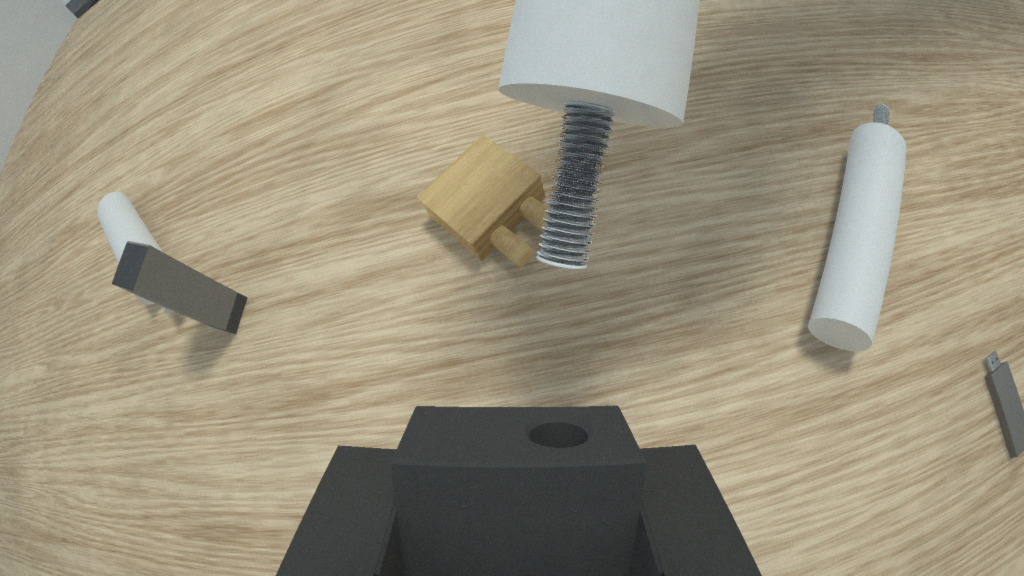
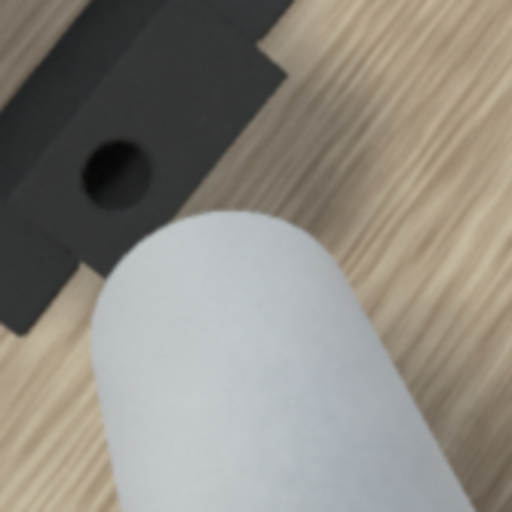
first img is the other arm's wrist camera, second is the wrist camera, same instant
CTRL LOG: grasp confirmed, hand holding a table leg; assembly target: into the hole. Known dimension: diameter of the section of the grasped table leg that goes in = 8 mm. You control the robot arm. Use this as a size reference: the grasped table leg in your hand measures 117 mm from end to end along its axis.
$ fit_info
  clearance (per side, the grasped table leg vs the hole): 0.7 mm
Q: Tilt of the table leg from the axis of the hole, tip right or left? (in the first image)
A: Left
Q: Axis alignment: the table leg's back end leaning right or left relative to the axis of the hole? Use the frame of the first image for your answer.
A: Right
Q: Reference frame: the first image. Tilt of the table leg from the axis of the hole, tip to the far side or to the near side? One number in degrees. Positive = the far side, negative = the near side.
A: +3
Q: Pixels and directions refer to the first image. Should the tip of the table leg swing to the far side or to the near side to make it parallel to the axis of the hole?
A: Near side
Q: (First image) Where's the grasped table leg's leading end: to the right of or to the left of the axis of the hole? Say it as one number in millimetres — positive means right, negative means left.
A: 0
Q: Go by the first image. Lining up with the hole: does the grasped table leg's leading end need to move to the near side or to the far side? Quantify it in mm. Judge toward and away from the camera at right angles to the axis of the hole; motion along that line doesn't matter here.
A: Near side, 3 mm
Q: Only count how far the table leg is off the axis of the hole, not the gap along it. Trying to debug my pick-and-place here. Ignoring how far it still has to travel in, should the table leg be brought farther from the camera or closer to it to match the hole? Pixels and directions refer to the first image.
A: Closer
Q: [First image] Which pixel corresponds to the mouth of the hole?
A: [558, 431]
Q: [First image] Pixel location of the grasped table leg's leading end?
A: [561, 263]
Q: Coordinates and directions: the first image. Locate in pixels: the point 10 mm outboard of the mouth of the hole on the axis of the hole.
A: [560, 373]
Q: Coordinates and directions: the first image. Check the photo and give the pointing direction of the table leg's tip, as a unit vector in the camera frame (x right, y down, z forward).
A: [-0.17, 0.95, 0.25]
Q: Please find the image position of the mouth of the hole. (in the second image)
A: [119, 177]
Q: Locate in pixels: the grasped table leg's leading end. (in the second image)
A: [193, 248]
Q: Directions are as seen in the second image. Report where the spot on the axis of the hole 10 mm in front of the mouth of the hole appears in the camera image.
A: [138, 197]
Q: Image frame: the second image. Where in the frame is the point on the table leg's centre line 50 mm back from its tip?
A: [272, 469]
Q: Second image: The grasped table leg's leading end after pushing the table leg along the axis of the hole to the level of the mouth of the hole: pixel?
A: [134, 189]
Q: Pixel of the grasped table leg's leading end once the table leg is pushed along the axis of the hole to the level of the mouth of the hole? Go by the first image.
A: [557, 423]
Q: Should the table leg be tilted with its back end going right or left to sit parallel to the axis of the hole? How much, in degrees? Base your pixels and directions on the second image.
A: Right, 10 deg
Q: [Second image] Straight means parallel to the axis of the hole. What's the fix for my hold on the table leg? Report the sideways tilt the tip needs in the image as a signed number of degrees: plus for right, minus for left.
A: -10°
